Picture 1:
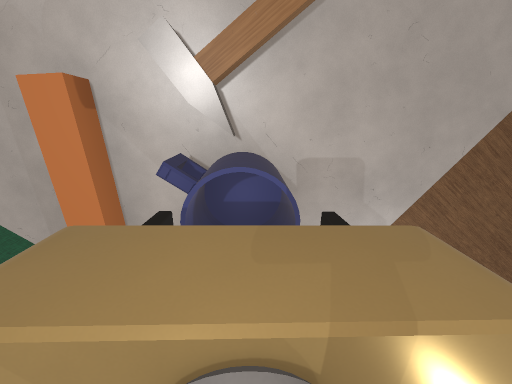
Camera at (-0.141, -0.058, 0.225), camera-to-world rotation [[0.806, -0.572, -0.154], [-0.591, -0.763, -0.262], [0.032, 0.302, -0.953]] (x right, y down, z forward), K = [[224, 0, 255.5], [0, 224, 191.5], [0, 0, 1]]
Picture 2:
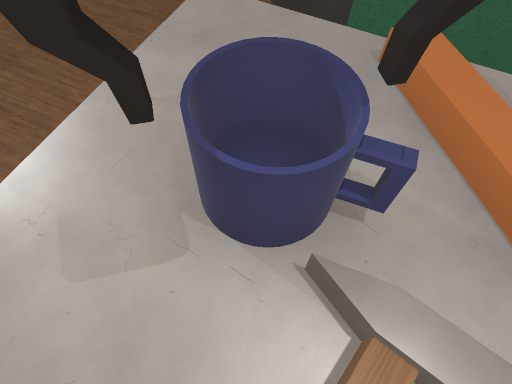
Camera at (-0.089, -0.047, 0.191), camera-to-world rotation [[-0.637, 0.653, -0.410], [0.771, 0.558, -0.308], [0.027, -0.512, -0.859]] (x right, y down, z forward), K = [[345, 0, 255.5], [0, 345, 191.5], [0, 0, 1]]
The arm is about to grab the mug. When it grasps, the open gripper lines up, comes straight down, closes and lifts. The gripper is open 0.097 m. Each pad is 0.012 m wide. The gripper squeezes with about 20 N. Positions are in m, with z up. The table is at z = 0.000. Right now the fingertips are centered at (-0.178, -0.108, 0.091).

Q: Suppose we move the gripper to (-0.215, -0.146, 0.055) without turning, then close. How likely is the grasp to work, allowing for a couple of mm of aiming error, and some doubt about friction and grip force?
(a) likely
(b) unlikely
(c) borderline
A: b

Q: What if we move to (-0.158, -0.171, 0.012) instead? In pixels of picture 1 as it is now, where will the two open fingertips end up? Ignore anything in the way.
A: (253, 221) and (344, 221)

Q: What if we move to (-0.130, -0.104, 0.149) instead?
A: (214, 207) and (472, 208)
